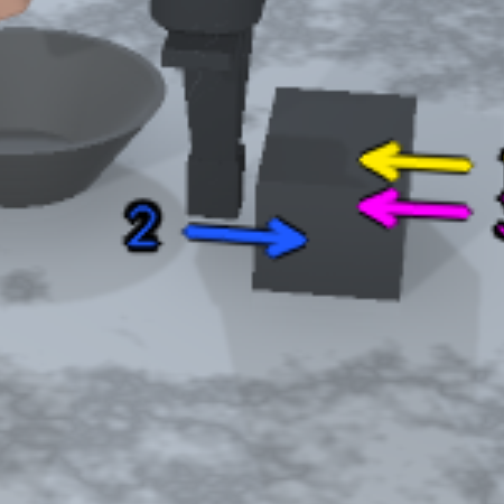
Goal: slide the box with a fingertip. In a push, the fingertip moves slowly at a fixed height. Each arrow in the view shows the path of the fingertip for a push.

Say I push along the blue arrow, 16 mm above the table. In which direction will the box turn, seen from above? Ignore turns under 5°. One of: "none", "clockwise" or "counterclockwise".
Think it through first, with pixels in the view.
The push goes from (190, 231) to (299, 239).
In the view, it goes mostly right.
The center of mass is at (336, 191). Projected to the push's height, it's at (335, 200).
The push's line passes below the center of mass.
Pushing right, below the center of mass, turns it counterclockwise.
Answer: counterclockwise
